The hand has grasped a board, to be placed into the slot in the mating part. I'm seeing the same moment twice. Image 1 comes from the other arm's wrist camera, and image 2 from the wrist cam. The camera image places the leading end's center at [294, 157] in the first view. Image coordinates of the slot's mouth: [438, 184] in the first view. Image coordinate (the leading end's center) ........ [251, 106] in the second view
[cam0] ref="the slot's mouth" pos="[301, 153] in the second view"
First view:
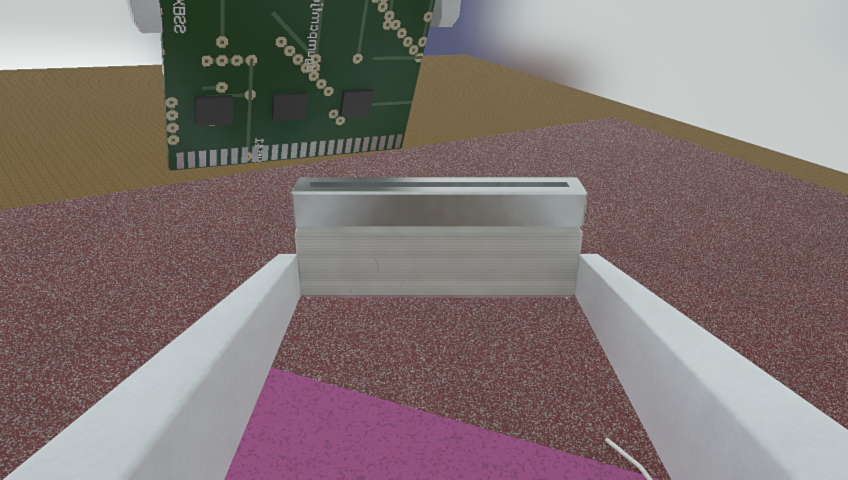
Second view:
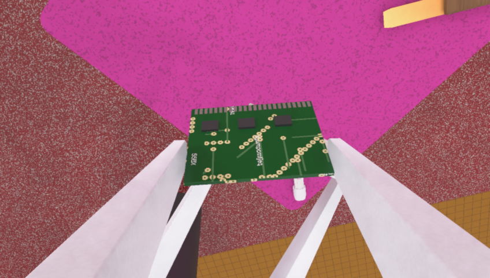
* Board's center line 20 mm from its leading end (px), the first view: [303, 68]
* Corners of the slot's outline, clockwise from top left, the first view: [310, 182], [567, 182], [569, 186], [307, 186]
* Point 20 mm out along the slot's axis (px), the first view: [440, 80]
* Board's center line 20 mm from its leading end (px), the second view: [254, 137]
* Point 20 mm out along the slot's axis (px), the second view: [306, 175]
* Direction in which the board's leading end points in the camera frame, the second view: [-0.05, -0.65, 0.76]
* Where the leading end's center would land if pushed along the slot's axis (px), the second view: [251, 104]
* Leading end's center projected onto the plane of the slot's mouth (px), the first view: [295, 166]
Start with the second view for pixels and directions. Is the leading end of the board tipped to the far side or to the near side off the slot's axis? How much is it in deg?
18° to the near side
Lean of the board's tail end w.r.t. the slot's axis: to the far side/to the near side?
Far side
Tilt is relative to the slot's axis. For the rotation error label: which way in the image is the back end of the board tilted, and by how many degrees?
Right, 3°
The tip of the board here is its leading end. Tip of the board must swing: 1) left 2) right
2
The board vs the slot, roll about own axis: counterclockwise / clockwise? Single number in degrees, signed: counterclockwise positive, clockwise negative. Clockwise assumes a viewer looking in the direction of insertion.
29
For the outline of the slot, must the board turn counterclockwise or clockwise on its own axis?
Clockwise
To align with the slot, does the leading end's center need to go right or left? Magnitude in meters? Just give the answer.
0.019 m right
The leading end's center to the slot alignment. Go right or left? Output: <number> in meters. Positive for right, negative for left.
0.019
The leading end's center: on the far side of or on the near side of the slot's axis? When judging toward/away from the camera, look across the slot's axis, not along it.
Near side
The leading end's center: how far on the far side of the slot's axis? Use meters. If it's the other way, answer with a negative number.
-0.025
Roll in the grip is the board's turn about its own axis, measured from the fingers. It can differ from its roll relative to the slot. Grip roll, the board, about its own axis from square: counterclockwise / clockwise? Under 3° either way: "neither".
neither
